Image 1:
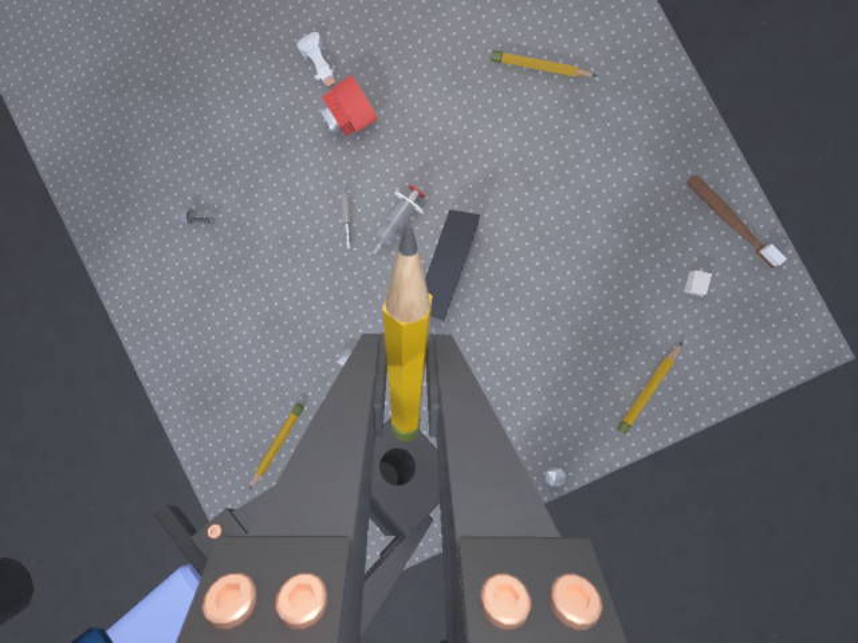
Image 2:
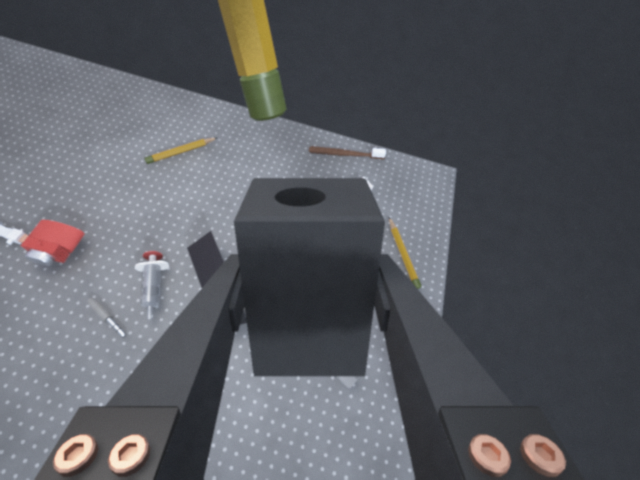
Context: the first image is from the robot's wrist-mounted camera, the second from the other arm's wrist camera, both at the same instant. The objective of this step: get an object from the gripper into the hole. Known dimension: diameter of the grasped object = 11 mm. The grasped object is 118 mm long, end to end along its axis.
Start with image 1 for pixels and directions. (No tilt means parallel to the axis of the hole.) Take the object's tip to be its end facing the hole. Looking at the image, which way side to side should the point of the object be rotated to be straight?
Left
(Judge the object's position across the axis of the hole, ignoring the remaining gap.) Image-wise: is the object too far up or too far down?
Too far up
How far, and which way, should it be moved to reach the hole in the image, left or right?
0.9 mm right
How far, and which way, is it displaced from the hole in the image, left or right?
0.9 mm left
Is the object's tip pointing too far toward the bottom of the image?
Yes
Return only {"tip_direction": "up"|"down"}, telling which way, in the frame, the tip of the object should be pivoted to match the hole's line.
{"tip_direction": "up"}
